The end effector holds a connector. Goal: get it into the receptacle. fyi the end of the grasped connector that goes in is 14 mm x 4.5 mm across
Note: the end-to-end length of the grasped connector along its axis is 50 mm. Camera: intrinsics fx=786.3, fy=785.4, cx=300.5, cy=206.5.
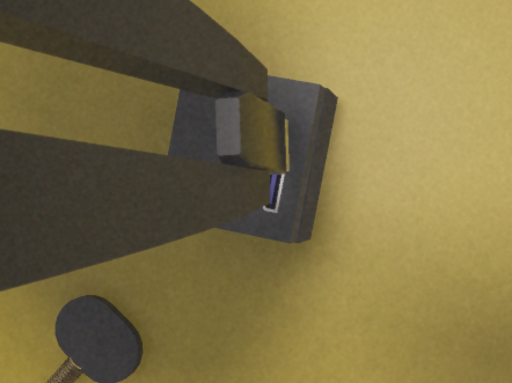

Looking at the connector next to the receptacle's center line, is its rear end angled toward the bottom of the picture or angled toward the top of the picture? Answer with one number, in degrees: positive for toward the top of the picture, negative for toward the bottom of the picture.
1

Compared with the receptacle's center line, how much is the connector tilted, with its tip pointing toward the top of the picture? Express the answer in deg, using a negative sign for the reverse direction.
-1

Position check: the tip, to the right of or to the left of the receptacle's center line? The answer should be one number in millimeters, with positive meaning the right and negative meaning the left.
7.4

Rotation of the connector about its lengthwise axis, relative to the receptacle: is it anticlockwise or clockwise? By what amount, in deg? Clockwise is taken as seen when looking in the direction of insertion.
Anticlockwise, 13°

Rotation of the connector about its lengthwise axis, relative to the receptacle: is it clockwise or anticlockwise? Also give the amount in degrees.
Anticlockwise, 13°

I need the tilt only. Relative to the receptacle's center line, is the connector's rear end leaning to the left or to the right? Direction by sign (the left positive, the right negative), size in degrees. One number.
1

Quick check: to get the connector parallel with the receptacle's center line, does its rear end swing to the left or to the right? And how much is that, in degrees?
Right, 1°

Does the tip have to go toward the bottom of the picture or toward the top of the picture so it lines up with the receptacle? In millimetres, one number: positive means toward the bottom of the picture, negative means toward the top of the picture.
10.5

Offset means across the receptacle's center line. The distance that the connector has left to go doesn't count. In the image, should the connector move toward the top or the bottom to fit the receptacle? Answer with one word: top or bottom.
bottom

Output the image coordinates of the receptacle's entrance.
[272, 185]

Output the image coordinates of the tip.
[280, 146]

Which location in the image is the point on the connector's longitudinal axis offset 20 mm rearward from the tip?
[262, 139]

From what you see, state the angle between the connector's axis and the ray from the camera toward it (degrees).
14°

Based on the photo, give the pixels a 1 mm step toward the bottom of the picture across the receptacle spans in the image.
3.3

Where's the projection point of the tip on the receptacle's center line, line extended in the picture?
[254, 184]
